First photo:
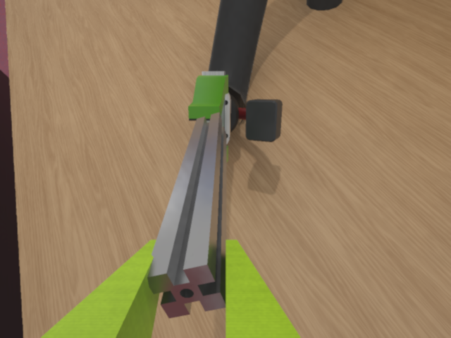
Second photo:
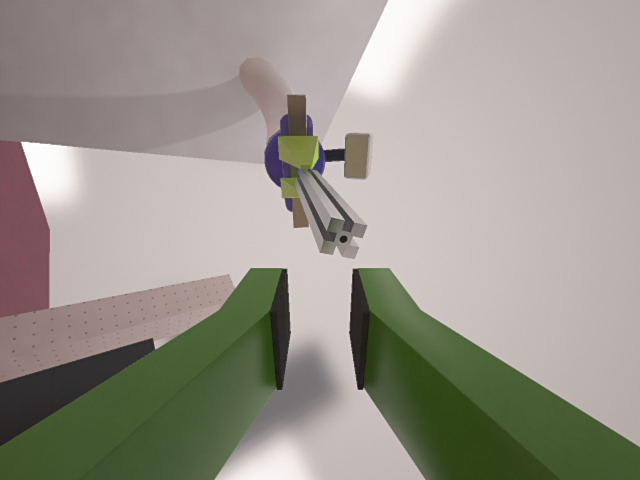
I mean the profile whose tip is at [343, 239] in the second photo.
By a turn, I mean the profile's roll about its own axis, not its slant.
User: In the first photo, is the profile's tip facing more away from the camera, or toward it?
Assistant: Away

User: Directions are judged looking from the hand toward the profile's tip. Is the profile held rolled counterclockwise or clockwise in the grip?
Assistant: Counterclockwise
